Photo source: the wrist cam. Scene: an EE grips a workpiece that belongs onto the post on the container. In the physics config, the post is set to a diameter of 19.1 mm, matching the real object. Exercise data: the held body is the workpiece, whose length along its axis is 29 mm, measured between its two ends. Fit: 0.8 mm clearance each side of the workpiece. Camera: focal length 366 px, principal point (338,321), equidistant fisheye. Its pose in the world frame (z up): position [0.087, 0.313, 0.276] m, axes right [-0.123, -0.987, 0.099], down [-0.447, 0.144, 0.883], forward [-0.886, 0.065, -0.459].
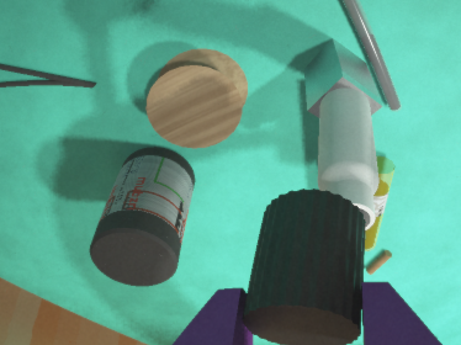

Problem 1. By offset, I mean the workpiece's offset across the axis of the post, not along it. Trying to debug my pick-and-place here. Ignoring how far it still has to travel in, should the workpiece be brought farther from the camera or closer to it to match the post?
Farther
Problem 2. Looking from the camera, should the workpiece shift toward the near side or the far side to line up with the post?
Far side
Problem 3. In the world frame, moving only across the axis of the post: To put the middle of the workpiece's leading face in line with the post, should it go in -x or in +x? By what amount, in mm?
34.9 mm -x
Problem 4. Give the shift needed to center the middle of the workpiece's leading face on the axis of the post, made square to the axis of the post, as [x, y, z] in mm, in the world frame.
[-34.9, -6.8, -2.4]
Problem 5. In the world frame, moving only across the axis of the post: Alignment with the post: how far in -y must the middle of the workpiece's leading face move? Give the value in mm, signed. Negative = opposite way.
6.8
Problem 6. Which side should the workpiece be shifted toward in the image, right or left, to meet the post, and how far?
Right, 10.8 mm
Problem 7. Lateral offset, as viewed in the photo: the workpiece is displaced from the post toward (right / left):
Left
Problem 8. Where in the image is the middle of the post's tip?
(349,220)
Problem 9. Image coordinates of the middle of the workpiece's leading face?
(314,223)
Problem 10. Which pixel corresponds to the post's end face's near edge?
(350,203)
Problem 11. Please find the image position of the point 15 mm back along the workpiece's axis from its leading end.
(307,273)
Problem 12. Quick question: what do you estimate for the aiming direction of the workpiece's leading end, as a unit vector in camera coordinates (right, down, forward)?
[0.07, -0.92, 0.38]
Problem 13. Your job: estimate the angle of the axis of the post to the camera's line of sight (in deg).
52.3
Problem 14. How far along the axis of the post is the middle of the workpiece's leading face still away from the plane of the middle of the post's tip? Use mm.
27.2 mm
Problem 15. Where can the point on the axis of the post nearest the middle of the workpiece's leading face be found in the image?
(352,283)
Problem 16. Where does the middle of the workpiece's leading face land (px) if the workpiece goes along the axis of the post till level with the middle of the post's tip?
(316,153)
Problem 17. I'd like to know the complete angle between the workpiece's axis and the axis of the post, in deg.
4.8
